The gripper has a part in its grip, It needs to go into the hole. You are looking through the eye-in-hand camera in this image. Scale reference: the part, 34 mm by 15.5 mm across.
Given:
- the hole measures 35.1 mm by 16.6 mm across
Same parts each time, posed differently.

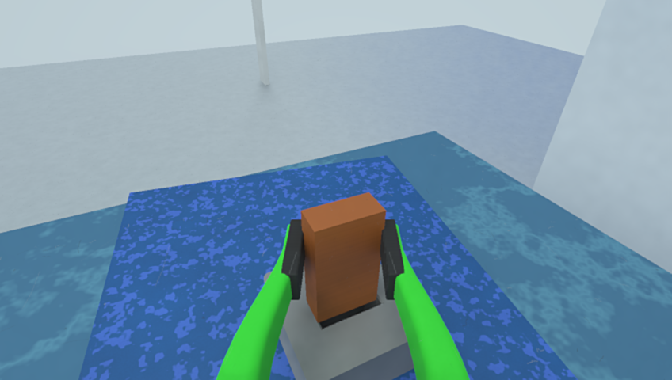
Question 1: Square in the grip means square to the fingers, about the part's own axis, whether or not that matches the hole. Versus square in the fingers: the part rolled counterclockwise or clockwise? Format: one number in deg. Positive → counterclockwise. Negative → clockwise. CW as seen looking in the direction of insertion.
26
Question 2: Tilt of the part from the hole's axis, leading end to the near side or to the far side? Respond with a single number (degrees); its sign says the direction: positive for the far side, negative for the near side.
0
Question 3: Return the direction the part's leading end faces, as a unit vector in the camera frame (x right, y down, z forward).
[-0.02, 0.81, 0.58]
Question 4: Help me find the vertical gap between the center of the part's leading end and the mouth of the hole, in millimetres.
2.6

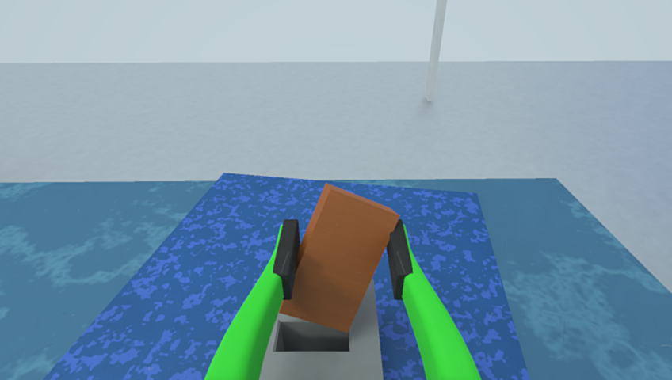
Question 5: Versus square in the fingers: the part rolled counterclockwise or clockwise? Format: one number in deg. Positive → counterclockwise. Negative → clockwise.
11
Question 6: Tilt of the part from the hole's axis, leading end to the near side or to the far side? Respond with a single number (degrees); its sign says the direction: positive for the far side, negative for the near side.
-23
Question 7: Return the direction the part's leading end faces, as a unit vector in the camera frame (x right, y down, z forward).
[-0.39, 0.91, 0.12]
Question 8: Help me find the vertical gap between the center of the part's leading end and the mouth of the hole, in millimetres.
12.0

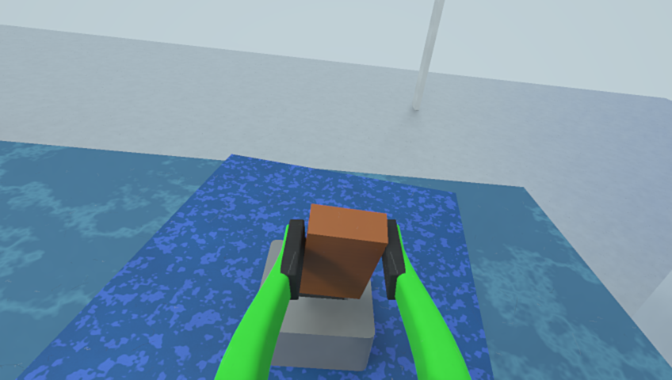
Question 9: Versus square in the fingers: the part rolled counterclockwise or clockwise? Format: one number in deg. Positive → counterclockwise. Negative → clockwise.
-2
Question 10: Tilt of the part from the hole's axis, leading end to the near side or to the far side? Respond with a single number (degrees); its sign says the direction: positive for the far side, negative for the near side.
18
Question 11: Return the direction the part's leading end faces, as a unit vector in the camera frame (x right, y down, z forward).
[-0.16, 0.61, 0.77]
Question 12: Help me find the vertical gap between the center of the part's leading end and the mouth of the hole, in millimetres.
14.6

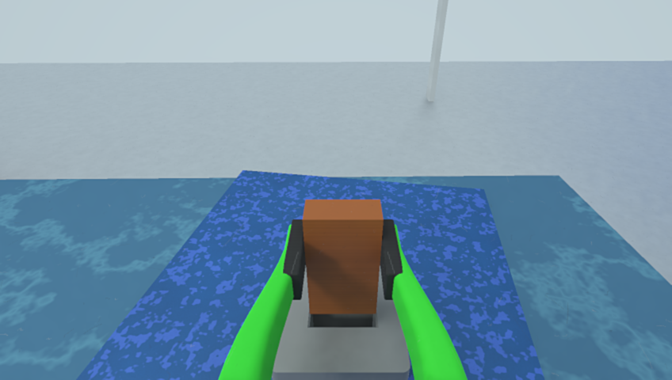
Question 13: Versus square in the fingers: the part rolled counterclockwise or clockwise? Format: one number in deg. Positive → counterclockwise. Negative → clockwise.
0
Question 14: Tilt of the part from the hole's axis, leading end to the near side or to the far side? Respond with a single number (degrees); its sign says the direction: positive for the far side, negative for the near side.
0
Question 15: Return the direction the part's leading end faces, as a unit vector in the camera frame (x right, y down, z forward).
[0.00, 0.84, 0.55]
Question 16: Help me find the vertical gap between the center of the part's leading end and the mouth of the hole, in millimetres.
9.2

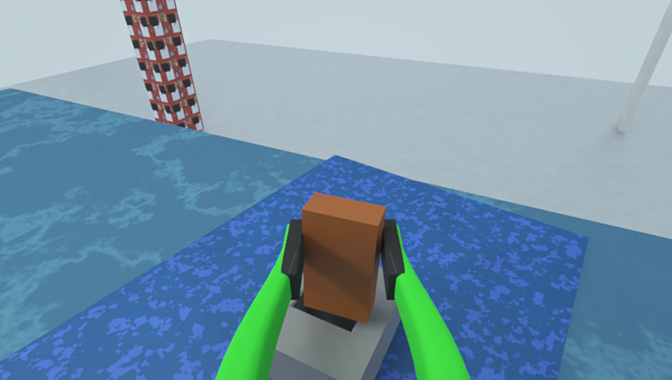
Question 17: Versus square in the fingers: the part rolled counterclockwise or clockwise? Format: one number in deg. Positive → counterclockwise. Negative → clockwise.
-18
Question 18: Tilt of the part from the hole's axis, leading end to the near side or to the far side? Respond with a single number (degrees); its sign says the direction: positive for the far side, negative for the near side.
-2
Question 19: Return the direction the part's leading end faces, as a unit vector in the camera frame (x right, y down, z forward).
[-0.04, 0.85, 0.52]
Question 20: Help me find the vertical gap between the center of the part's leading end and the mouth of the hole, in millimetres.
3.9

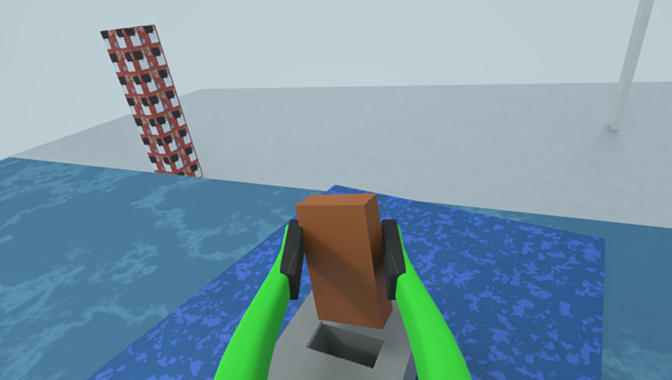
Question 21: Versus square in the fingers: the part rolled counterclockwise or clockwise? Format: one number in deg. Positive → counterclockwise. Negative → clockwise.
-25
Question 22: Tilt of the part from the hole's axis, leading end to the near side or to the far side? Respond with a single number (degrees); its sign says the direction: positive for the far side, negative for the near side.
-13
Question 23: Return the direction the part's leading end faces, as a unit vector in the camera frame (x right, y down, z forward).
[0.16, 0.95, 0.27]
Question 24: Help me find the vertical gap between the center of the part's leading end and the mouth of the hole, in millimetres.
14.9

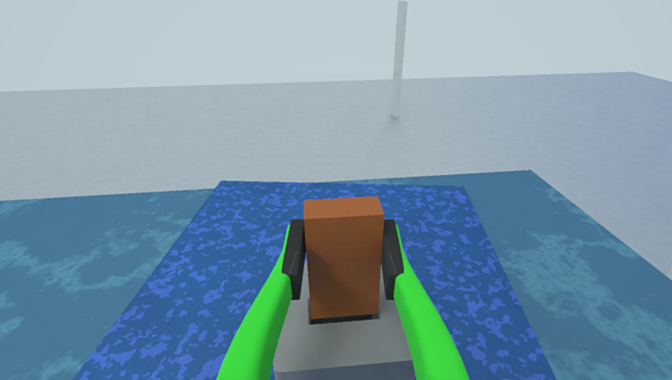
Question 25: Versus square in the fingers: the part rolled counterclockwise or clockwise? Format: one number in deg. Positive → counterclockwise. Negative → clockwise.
6
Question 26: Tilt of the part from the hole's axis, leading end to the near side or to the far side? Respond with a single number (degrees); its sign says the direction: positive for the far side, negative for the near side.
0
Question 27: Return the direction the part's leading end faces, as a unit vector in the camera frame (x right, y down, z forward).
[0.00, 0.86, 0.50]
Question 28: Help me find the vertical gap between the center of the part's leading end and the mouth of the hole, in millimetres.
2.4

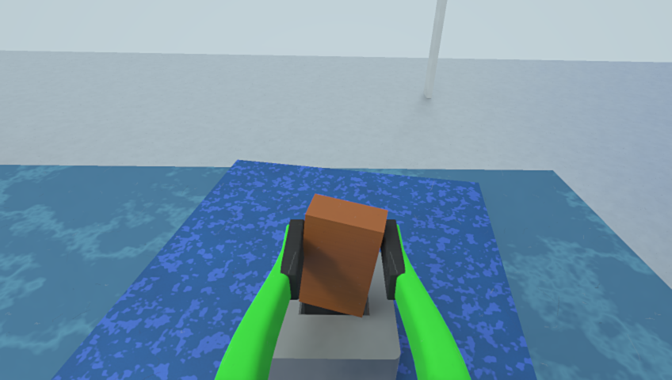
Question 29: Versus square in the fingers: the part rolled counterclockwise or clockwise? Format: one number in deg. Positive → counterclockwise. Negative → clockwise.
-12
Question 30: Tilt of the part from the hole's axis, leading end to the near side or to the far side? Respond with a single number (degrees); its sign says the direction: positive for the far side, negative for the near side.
3
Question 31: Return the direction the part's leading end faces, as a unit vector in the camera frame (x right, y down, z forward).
[-0.12, 0.79, 0.60]
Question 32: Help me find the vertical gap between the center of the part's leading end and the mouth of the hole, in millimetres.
3.0
